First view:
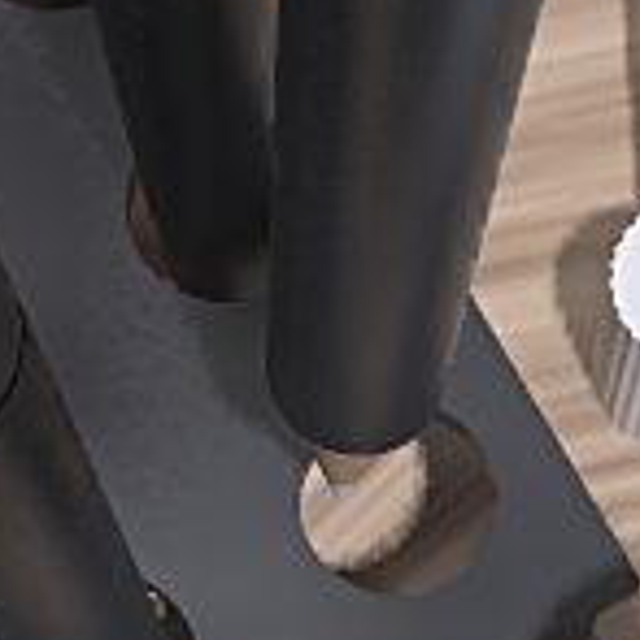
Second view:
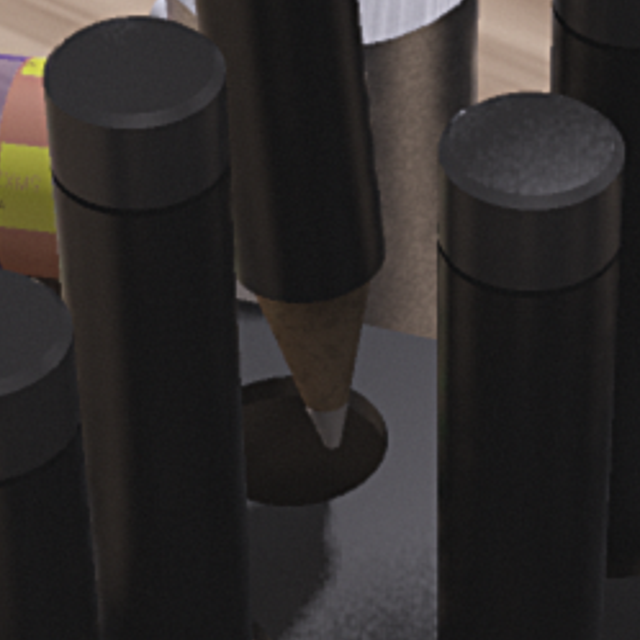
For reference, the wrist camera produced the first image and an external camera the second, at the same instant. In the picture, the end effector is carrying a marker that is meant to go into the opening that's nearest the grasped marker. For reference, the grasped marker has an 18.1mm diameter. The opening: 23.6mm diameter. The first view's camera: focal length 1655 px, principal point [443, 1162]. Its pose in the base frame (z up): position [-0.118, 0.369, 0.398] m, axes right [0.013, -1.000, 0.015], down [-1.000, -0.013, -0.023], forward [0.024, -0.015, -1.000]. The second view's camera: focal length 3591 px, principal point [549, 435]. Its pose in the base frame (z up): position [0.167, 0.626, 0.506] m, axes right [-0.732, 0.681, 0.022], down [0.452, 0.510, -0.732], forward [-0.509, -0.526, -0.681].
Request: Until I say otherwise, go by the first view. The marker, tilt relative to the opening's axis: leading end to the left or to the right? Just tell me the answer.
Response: Left
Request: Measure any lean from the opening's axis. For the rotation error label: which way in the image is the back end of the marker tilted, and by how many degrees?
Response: Right, 6.3°
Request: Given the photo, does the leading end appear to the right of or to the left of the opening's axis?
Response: Left
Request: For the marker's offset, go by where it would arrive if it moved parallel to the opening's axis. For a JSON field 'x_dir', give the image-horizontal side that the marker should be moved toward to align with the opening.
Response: right
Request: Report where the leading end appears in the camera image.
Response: [338, 489]
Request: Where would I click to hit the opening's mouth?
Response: [398, 498]
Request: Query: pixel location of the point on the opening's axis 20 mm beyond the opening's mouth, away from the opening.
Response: [396, 418]
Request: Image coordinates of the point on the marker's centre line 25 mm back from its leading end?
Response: [354, 382]
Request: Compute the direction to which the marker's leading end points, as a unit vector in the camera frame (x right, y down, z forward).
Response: [-0.12, 0.03, 0.99]
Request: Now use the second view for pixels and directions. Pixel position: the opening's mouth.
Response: [292, 439]
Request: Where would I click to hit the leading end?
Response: [332, 443]
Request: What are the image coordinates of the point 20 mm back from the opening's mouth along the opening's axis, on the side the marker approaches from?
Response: [287, 316]
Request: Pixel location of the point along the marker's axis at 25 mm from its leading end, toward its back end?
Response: [311, 277]
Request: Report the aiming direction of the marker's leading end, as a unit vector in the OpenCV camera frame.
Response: [0.06, 0.78, 0.62]
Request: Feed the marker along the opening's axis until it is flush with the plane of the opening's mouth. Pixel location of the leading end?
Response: [333, 465]
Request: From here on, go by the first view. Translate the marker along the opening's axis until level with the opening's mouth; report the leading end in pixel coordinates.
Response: [340, 503]
